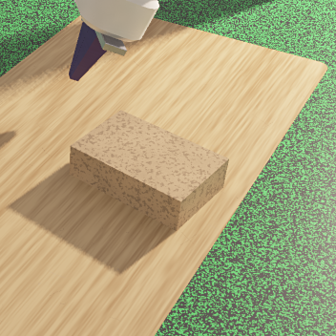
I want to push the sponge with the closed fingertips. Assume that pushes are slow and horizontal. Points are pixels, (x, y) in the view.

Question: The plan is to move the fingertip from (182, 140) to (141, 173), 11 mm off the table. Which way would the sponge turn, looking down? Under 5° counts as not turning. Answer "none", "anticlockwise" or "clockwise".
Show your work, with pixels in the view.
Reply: In the view, it goes mostly left.
The center of mass is at (146, 166).
The push's line passes through the center of mass.
Pushing left, through the center of mass, slides it with almost no turn.
Answer: none
